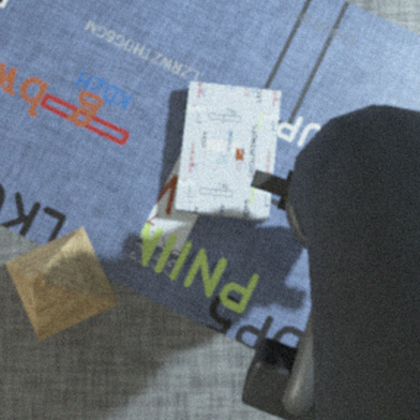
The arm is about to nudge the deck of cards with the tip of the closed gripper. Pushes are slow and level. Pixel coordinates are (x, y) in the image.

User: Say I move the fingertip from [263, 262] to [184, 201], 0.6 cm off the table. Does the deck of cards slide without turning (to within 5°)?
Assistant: No
